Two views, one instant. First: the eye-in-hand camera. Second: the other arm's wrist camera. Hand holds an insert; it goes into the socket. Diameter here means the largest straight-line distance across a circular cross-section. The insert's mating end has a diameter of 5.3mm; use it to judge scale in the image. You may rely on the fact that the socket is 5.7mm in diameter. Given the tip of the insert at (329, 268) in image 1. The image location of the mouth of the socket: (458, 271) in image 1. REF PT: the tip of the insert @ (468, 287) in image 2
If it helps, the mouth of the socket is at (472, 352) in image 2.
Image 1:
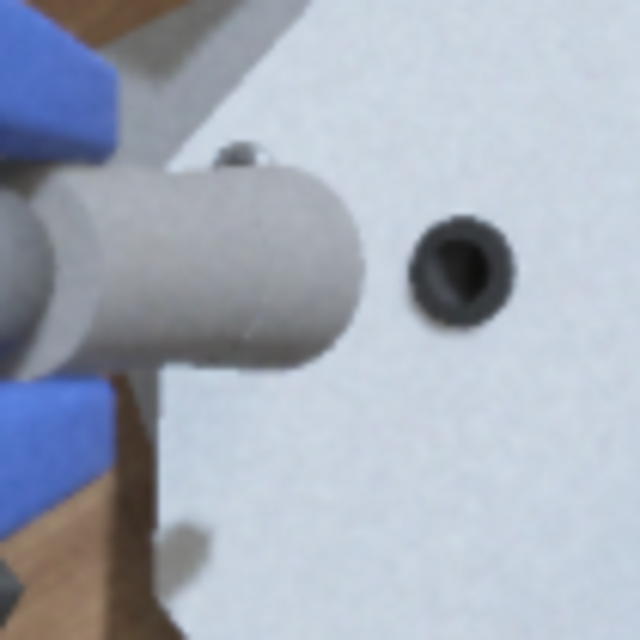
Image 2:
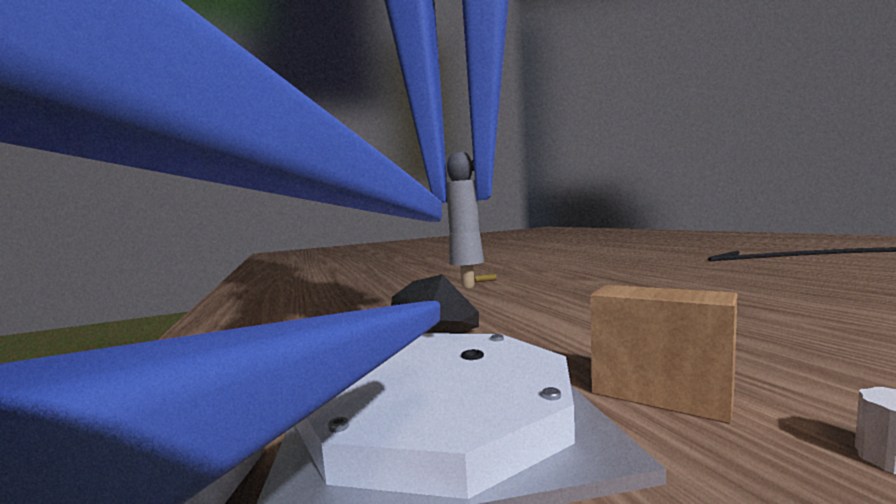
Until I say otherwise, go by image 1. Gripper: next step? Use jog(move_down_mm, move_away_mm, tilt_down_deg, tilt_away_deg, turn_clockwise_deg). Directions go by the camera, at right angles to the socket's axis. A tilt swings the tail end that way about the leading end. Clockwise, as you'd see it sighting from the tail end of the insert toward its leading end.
jog(0.0, -0.1, -1, 0, 0)
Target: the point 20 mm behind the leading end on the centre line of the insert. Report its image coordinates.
(198, 268)
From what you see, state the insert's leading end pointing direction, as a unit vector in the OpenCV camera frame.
[0.50, -0.01, 0.87]
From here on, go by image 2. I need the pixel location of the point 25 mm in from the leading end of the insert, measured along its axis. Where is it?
(463, 224)
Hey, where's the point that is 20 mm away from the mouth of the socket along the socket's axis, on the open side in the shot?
(469, 305)
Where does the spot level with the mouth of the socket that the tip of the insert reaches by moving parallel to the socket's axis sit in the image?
(472, 352)
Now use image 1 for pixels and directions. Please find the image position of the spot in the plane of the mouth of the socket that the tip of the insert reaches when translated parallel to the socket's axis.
(458, 271)
